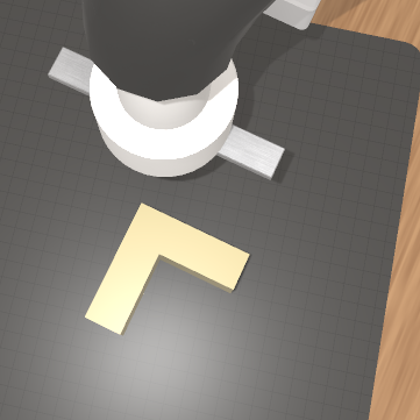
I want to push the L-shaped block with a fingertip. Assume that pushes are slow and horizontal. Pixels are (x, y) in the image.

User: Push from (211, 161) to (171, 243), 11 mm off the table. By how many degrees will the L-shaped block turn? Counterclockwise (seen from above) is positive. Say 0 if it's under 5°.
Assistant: 0
